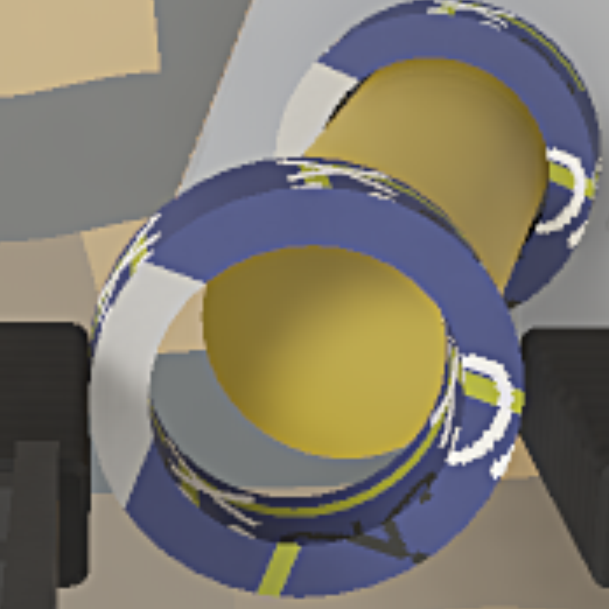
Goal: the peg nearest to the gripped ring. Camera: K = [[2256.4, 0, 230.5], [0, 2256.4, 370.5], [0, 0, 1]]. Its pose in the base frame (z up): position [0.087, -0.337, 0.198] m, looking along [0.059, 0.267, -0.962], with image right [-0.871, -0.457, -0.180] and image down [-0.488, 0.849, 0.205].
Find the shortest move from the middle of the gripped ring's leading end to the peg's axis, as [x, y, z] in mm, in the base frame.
[-1.3, -1.6, 0.2]

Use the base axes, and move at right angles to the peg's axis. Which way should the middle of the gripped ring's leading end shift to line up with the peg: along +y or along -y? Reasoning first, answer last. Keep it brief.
Move right ≈ 1.9 mm, along [-0.90, -0.44, 0.05]
Move toward the bottom of the picture ≈ -0.9 mm, along [-0.44, 0.89, -0.12]
y: 1.9 × -0.44 + -0.9 × 0.89 = -1.6 mm
So: -y

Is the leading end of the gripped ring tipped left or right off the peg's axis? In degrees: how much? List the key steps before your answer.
Leading end at [296, 357]
10 mm back along its center line: [311, 411]
If it were straight, that would be at [261, 410]
The difference has a component of 47.8 px right
At about 16.54 px/mm, that's 47.8 / 16.54 = 2.9 mm
Its back end leans asin(2.9 / 10) = 17° that way, so its leading end points left
So: Left, 17 deg

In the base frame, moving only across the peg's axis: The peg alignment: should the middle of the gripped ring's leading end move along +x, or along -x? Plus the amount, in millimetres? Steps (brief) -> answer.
Move right ≈ 1.9 mm, along [-0.90, -0.44, 0.05]
Move toward the bottom of the picture ≈ -0.9 mm, along [-0.44, 0.89, -0.12]
x: 1.9 × -0.9 + -0.9 × -0.44 = -1.3 mm
So: -x, 1.3 mm

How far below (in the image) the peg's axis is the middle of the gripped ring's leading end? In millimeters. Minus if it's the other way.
0.9

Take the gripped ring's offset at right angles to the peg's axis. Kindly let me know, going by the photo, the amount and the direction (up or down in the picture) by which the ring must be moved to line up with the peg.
Up, 0.9 mm

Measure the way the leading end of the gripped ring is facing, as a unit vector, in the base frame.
[0.27, 0.00, -0.96]

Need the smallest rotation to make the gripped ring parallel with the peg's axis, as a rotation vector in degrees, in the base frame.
[-7, 15, -2]
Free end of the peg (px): [336, 328]
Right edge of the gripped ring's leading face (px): [500, 353]
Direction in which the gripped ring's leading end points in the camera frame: [-0.06, -0.33, 0.94]
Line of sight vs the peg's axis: 21 deg
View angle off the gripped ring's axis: 20 deg
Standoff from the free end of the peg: 3.9 mm
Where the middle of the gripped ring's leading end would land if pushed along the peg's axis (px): [308, 338]
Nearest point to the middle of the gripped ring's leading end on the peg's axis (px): [325, 347]
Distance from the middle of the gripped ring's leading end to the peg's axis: 2.1 mm
